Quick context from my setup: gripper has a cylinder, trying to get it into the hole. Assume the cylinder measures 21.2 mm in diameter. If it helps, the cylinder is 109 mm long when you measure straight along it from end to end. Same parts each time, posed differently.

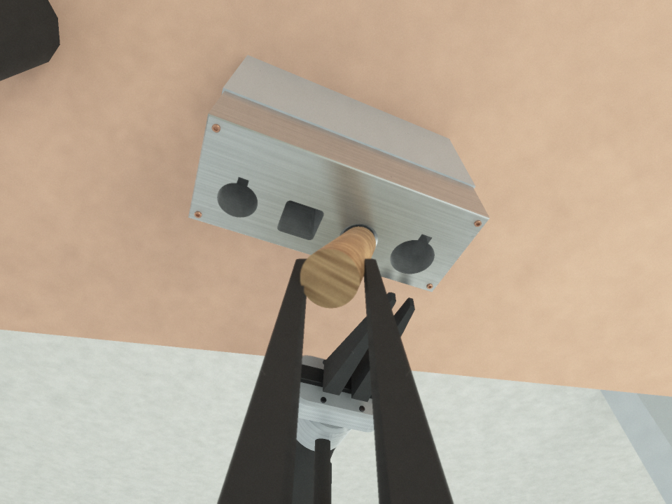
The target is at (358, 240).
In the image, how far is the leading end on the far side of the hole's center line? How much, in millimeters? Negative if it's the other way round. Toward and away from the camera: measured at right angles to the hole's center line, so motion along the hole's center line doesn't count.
-2.9
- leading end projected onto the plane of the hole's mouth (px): (358, 236)

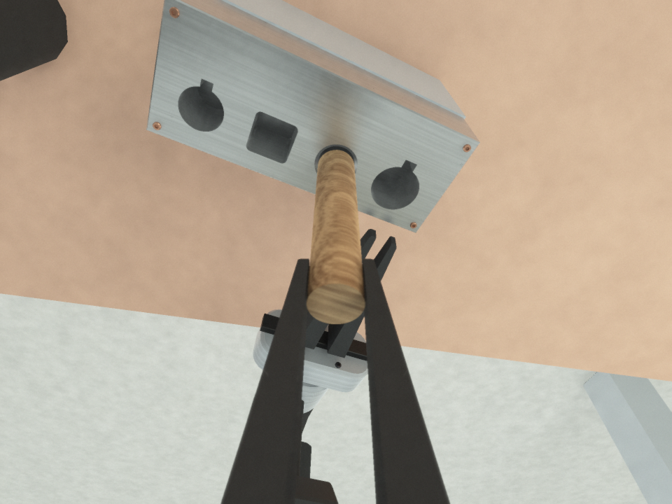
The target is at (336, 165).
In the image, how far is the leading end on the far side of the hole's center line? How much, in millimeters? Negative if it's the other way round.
0.0
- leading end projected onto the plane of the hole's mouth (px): (336, 165)

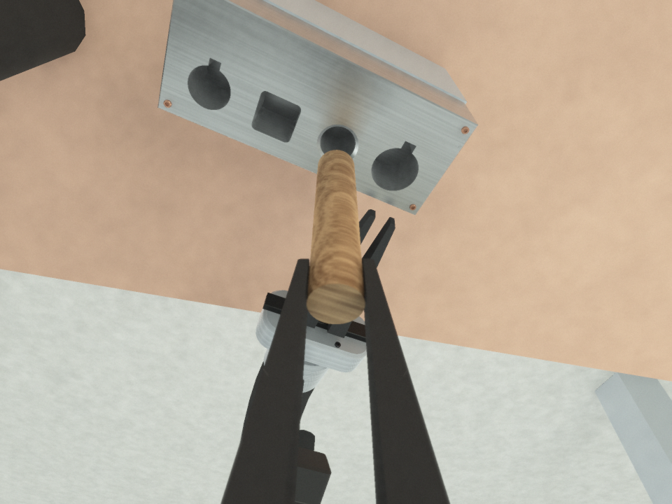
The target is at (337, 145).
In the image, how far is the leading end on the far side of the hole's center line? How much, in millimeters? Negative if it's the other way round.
+5.7
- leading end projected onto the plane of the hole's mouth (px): (337, 153)

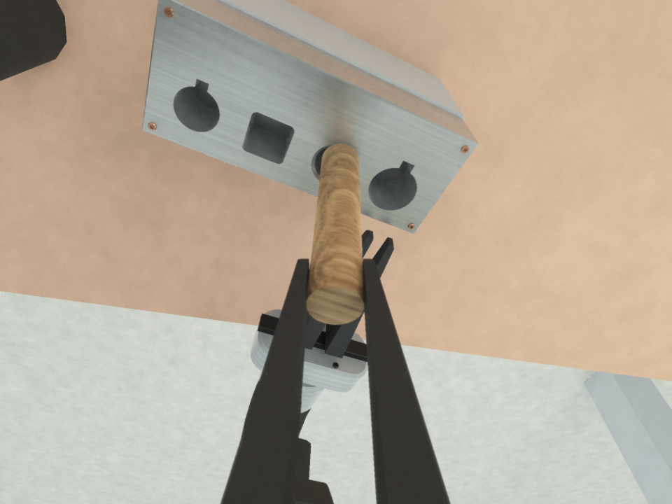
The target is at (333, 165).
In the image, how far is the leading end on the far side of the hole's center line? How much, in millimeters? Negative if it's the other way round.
-3.5
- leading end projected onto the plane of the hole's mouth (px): (340, 160)

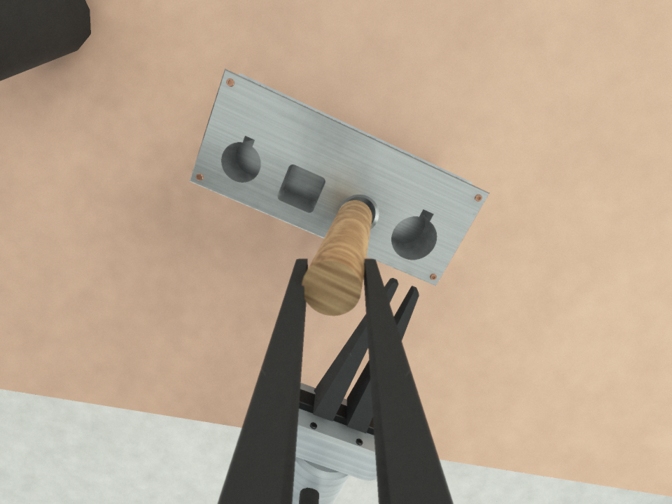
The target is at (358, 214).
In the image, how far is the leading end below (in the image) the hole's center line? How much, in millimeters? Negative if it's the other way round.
+0.2
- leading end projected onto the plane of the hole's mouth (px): (354, 214)

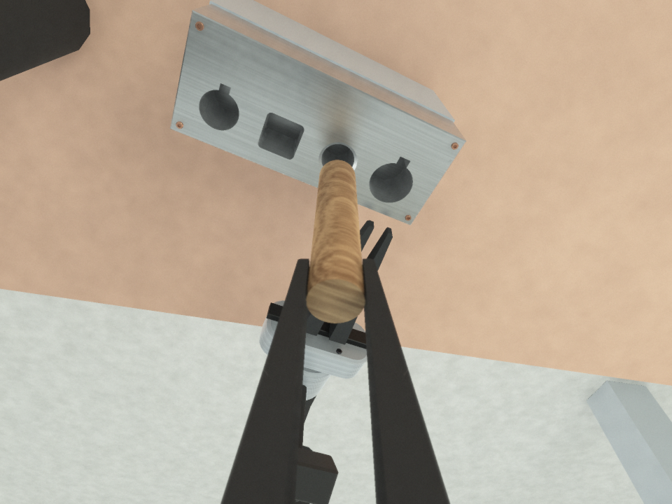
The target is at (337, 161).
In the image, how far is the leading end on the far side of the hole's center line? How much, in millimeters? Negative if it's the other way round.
-2.5
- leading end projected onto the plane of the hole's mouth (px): (337, 157)

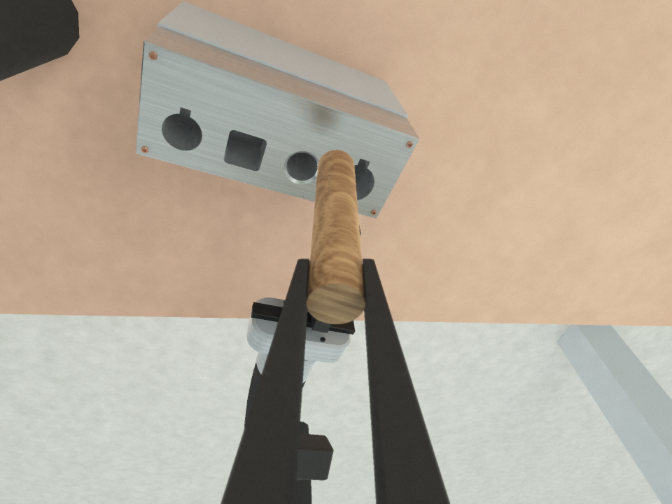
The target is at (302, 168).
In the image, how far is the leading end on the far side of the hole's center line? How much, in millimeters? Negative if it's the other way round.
-18.9
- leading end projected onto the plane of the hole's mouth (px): (329, 137)

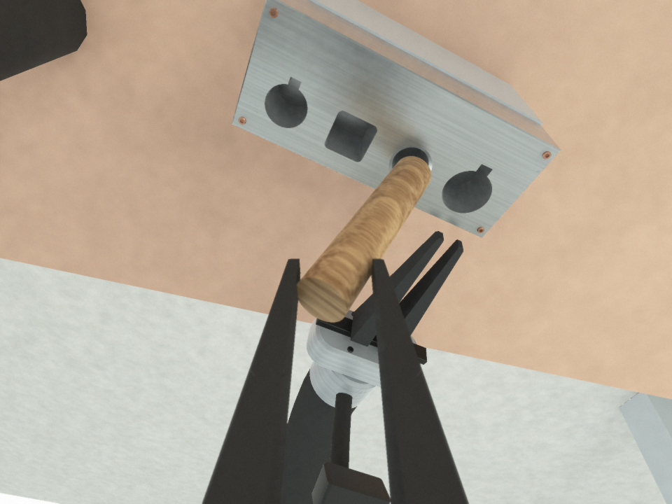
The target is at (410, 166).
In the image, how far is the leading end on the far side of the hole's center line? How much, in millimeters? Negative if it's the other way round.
-1.9
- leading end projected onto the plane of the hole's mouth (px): (411, 162)
